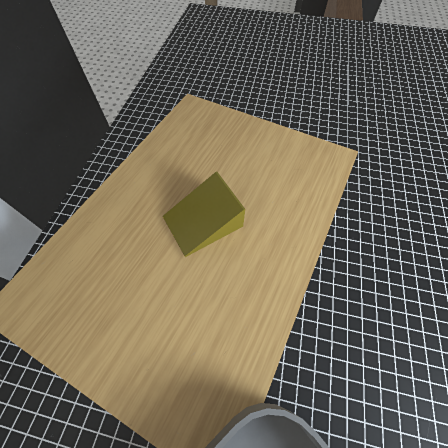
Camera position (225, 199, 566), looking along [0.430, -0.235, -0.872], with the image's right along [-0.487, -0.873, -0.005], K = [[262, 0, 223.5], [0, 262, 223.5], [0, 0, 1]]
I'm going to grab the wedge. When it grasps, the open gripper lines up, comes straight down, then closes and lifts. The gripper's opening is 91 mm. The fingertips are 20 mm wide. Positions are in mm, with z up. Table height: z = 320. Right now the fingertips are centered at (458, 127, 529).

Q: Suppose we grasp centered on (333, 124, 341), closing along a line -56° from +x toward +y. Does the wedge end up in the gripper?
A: No
